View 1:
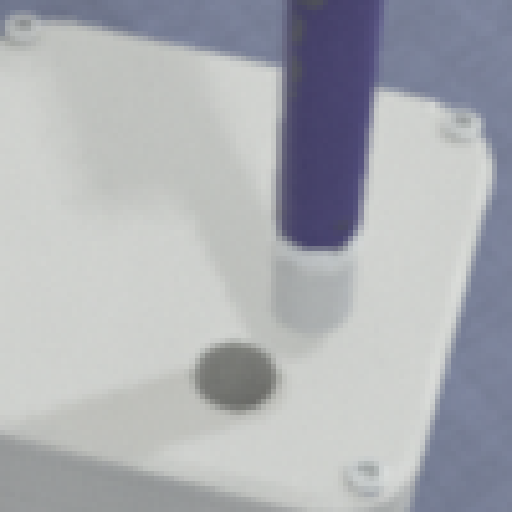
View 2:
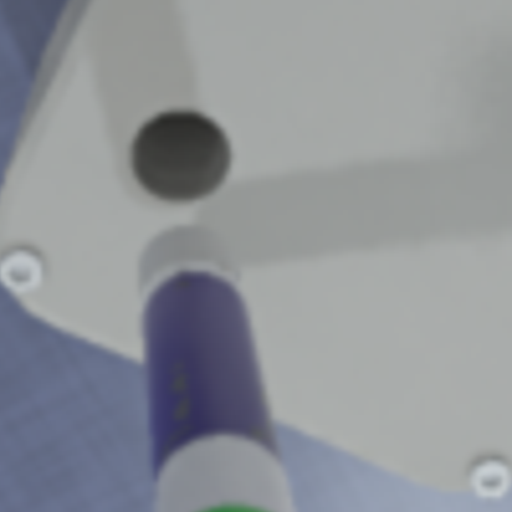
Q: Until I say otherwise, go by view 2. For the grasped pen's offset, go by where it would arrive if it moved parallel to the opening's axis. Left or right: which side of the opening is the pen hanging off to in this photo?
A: right
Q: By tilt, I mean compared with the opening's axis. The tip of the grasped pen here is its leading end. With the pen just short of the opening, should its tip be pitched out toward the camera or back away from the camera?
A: Out toward the camera
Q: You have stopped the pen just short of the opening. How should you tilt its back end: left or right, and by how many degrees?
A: Left, 3.1°
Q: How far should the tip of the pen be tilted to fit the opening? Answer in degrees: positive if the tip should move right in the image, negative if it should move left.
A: +3.1°
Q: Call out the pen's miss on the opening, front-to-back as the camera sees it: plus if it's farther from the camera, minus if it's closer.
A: +8.4 mm
